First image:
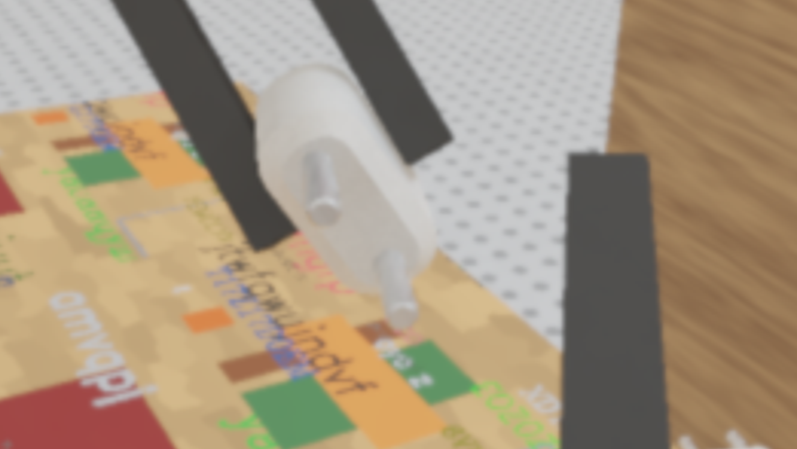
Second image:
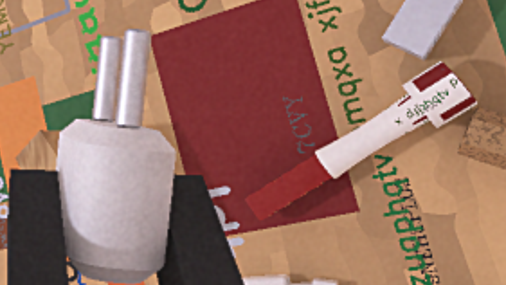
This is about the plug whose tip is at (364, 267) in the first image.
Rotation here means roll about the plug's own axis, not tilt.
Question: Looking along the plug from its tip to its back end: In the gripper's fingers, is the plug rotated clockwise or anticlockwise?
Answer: Anticlockwise
